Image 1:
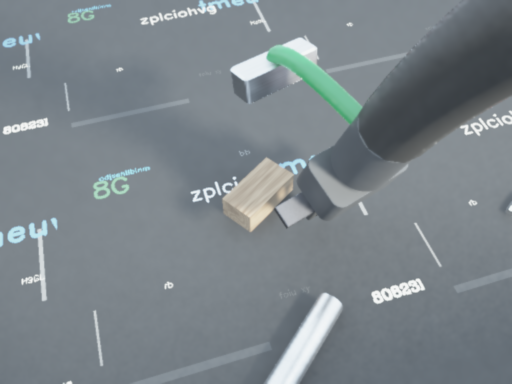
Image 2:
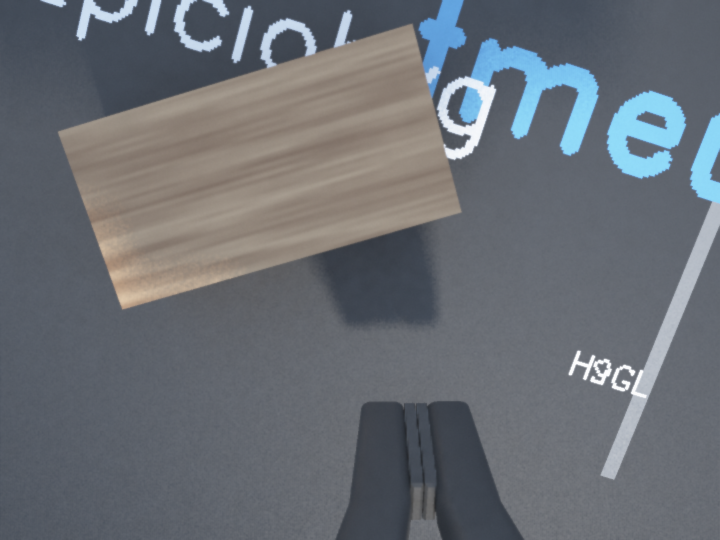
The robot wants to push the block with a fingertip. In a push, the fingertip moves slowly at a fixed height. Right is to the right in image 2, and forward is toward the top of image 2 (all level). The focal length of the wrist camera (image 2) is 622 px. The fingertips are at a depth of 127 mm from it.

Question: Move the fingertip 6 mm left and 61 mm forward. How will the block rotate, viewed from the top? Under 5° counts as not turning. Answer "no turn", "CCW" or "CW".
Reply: CCW

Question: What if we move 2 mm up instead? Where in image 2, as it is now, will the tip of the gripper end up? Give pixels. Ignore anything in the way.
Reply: (415, 422)

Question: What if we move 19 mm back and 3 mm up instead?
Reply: (414, 514)
